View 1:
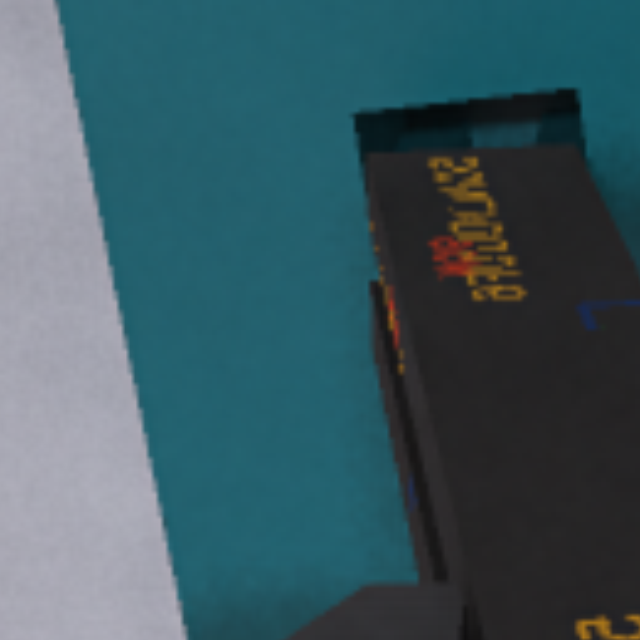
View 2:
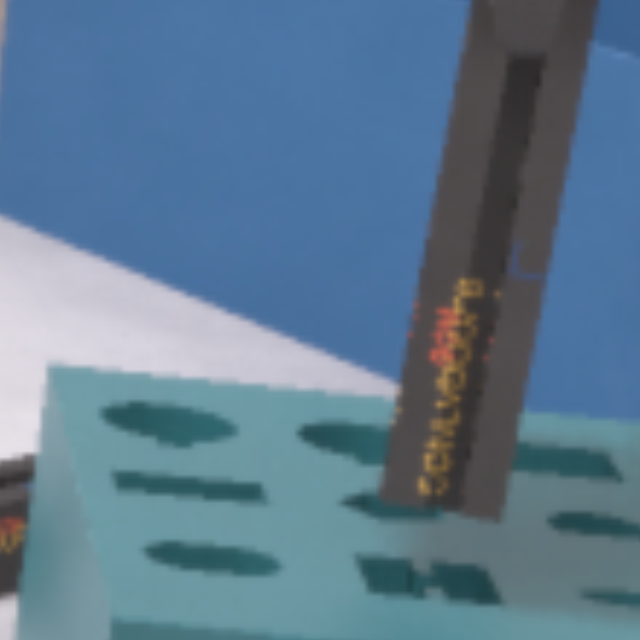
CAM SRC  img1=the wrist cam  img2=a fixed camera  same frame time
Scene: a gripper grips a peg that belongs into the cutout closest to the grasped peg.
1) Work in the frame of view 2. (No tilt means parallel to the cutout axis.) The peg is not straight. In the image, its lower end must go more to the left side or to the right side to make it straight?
right
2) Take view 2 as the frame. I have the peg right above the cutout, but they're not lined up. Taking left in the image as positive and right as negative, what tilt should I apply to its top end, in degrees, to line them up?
2.5°
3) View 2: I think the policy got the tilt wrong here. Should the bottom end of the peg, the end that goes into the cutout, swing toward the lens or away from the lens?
away
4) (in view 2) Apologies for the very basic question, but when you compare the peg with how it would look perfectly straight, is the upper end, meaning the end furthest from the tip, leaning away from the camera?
Yes
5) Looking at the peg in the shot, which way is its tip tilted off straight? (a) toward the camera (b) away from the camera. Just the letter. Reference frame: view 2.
a
